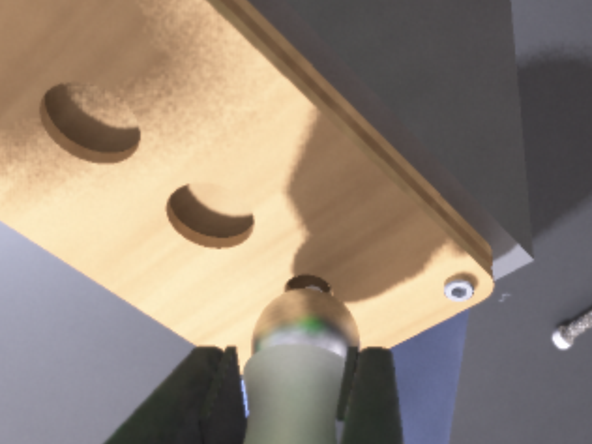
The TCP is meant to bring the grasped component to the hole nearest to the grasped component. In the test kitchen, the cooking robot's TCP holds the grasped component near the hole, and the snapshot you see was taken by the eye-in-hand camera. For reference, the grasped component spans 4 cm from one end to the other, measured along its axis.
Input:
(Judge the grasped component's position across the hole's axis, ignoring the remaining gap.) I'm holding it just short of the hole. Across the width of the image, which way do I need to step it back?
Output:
To the left.
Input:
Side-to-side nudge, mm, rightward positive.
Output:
-0.8 mm
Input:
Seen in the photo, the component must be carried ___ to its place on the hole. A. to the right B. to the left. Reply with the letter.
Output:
B
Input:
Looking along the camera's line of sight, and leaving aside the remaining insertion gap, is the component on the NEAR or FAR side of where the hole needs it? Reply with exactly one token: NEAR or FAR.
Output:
NEAR
